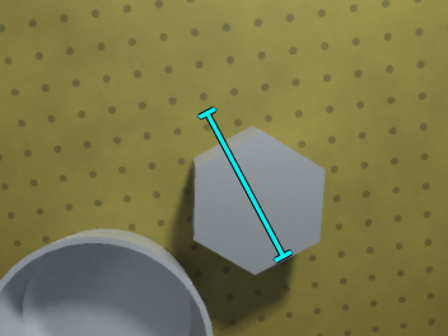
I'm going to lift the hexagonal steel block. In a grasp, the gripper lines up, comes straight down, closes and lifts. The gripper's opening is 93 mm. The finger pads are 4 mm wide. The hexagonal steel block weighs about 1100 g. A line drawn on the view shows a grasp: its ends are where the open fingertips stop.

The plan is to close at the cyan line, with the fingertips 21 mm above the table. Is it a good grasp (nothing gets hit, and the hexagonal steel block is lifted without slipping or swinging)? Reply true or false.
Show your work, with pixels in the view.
Open fingertips: (207, 113) and (283, 256)
Way in: clear.
The fingers overlap it by 16 mm from their tips.
Width at the pads: 67 mm
Once gripped, the pads press on it head-on.
Weight: about 1100 g
Center of mass: (253, 197), 1 mm horizontally from the middle of where it's gripped
The pads can hold that.
Answer: true
